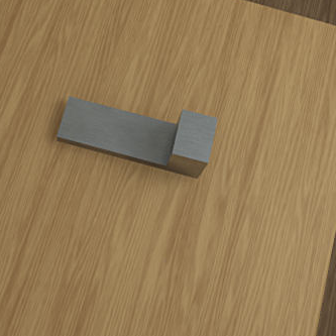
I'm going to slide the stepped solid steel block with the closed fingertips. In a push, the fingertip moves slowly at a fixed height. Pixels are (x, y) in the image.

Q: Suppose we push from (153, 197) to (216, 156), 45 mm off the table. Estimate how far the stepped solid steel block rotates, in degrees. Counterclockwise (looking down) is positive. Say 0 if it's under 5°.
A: 18
